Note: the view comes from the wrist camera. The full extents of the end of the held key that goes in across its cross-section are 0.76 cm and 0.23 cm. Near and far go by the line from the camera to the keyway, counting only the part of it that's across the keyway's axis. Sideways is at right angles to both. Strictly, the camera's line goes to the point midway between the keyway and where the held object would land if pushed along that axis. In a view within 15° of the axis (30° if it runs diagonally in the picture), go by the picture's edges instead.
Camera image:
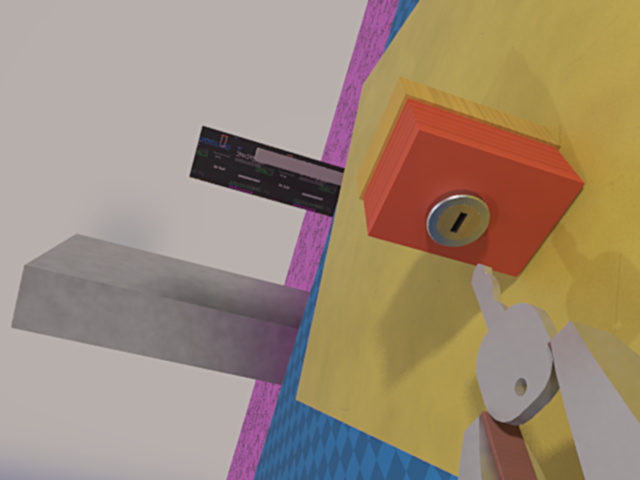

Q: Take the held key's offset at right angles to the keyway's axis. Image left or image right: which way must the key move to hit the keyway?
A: Image left

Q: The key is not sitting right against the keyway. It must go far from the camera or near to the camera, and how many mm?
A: Far from the camera, by 0.8 mm.

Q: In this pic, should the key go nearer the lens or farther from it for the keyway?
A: Farther

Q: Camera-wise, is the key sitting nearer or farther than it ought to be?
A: nearer
